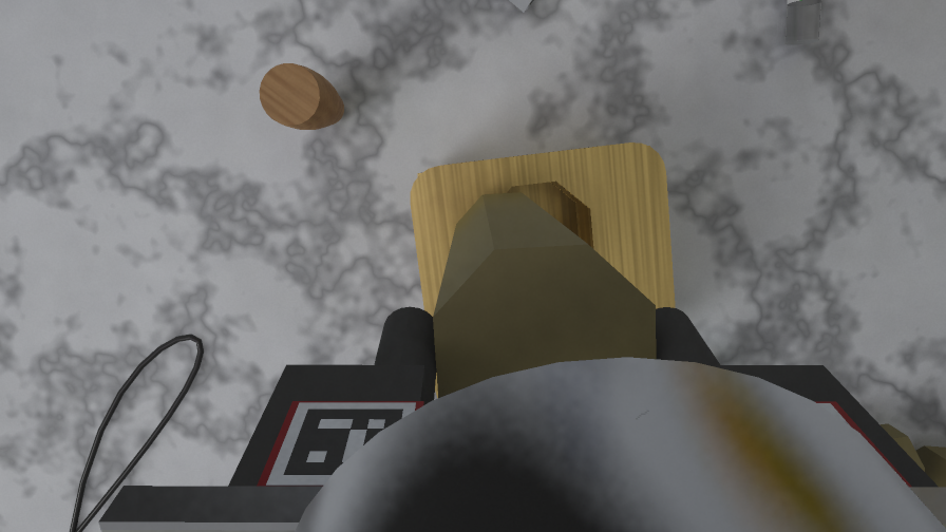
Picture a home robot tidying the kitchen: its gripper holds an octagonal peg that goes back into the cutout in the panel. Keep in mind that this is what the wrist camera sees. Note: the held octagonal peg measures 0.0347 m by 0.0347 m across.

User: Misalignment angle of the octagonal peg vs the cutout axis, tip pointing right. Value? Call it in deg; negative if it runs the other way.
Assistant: 0

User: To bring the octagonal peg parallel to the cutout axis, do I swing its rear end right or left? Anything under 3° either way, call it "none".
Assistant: none

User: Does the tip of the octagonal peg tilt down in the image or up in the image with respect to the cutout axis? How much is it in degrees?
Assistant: 0°

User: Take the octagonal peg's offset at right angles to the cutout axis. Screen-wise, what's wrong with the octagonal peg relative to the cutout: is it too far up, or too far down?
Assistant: It's too far down on the screen.
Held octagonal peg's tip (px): x=504, y=240
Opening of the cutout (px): x=539, y=236
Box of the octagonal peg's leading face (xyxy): [456, 192, 551, 286]
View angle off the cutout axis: 9°
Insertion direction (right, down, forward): [0.02, -0.16, 0.99]
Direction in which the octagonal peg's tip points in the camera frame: [0.01, -0.17, 0.98]
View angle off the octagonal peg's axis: 8°
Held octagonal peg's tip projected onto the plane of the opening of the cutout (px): x=503, y=239
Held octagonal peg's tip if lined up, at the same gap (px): x=539, y=237
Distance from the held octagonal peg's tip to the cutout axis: 13.2 mm
